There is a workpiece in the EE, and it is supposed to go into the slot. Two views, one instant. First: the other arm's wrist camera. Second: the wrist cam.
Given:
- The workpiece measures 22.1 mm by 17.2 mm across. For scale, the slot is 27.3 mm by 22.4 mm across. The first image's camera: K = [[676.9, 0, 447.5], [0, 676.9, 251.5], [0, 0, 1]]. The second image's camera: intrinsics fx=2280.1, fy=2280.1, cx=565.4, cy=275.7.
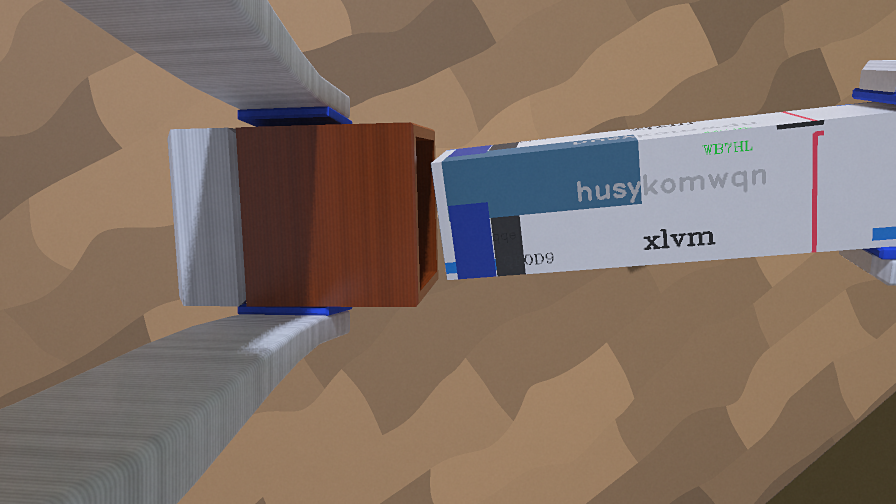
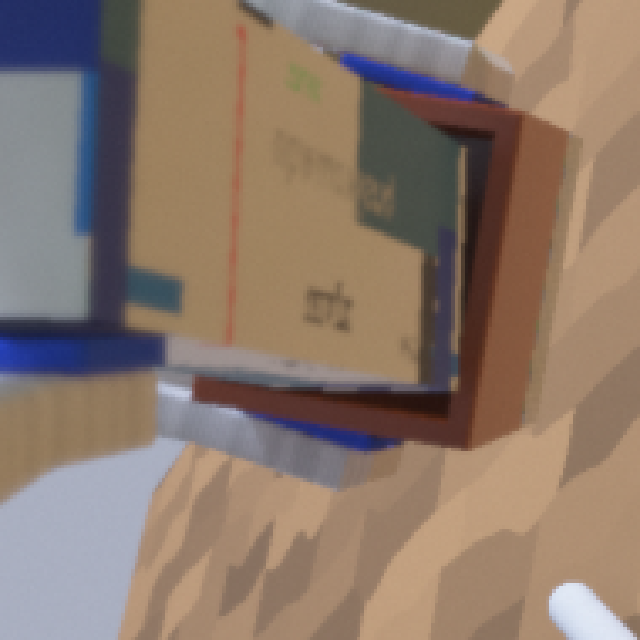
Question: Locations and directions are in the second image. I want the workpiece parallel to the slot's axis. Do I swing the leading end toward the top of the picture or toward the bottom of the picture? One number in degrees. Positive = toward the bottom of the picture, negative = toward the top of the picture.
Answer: -5

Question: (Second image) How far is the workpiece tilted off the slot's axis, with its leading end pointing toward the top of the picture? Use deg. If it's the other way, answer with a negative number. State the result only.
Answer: -5

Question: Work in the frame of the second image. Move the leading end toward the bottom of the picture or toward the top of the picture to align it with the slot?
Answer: Up

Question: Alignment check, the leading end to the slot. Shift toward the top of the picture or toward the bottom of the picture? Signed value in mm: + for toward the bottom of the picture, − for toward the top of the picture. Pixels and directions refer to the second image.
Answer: -1.0

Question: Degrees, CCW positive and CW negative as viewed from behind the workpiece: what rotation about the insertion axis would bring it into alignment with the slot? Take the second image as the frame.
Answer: -8°

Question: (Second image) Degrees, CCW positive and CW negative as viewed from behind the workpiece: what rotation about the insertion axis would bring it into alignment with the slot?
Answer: -8°

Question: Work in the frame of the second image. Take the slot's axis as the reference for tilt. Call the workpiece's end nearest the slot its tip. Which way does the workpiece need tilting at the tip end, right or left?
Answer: Left

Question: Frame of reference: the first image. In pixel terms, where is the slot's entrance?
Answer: (427, 210)

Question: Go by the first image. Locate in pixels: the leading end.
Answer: (446, 212)

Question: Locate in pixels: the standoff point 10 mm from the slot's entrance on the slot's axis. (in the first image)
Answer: (479, 209)

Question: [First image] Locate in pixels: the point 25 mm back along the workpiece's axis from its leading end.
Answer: (576, 200)

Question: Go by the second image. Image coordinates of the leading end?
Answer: (370, 268)

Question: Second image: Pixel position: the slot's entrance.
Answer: (354, 257)

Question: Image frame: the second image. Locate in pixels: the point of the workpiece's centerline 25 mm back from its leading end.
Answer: (288, 238)

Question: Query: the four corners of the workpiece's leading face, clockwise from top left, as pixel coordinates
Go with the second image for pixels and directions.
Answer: (285, 147), (465, 148), (457, 391), (274, 387)

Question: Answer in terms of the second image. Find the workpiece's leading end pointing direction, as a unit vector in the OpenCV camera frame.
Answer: [0.18, 0.09, 0.98]

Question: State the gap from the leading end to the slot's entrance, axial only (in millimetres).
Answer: 3.4

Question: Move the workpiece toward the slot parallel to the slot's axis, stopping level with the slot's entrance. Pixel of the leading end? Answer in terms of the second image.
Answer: (378, 268)

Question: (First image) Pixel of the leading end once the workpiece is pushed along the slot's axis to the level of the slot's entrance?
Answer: (429, 212)
